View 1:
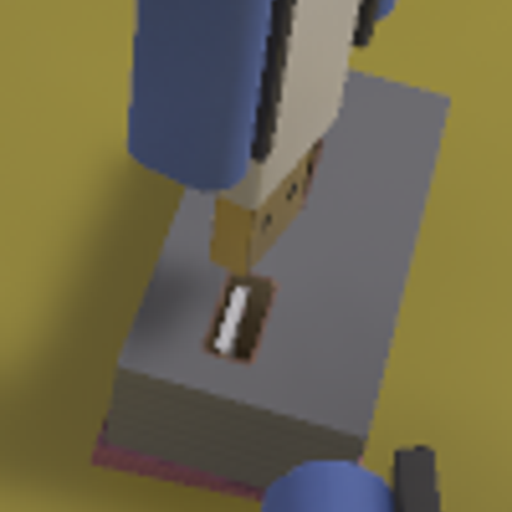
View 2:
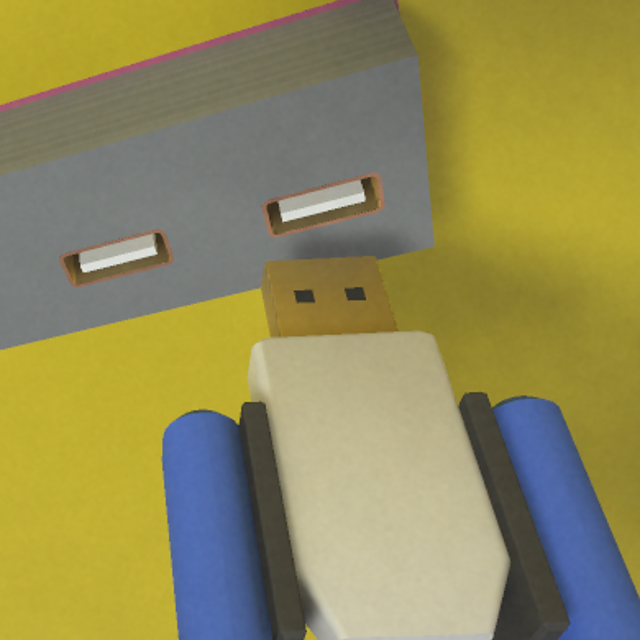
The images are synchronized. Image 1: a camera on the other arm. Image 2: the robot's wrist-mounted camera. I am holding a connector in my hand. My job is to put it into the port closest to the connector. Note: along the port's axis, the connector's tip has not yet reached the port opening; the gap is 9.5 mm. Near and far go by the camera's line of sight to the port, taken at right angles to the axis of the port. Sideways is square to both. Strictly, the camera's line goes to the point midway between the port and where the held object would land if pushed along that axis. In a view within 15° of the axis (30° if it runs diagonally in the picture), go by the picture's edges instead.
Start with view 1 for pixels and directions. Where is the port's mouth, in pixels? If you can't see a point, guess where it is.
(240,315)
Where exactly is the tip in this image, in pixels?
(254,237)
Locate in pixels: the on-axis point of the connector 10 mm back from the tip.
(265,165)
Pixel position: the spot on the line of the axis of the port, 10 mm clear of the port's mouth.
(256,251)
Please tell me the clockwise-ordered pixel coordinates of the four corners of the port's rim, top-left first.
(232,270), (275,282), (249,363), (204,350)
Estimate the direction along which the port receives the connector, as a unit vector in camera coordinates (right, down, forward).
[-0.13, 0.64, 0.76]
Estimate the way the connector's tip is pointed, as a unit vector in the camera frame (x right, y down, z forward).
[-0.08, 0.65, 0.75]
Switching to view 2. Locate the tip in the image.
(316,271)
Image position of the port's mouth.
(323,206)
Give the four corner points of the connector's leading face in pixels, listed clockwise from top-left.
(264,259), (375,254), (367,282), (260,287)
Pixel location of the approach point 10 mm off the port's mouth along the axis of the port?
(339,264)
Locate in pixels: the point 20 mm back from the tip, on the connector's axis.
(353,418)
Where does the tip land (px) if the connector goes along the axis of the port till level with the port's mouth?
(302,215)
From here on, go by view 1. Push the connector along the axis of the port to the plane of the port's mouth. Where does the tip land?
(239,298)
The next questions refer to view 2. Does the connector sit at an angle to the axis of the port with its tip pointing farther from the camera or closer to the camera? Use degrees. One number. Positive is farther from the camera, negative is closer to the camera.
-3
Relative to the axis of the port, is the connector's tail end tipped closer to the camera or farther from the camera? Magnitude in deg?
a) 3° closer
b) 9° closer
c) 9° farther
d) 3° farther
d
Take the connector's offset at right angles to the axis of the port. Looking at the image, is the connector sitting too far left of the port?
Yes
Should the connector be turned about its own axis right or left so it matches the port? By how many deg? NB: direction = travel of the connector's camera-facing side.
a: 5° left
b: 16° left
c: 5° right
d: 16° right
b
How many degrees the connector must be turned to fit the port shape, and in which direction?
16° counterclockwise
